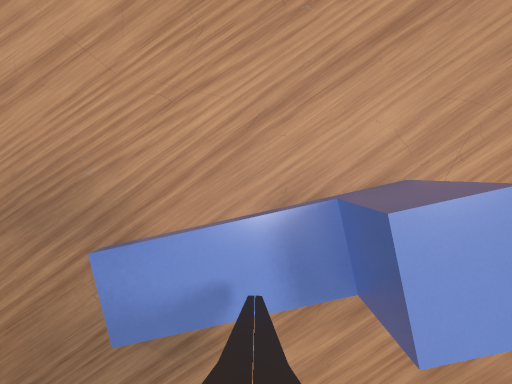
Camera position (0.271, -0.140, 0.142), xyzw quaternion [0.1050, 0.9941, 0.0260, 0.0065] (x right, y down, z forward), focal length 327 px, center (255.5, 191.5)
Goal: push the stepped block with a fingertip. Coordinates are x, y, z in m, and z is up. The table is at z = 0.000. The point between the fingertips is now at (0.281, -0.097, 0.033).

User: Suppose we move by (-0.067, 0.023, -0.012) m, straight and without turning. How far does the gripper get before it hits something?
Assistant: About 0.034 m

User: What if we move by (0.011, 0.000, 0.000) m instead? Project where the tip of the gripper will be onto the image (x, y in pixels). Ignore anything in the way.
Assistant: (222, 312)

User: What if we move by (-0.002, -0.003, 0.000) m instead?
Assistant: (258, 295)
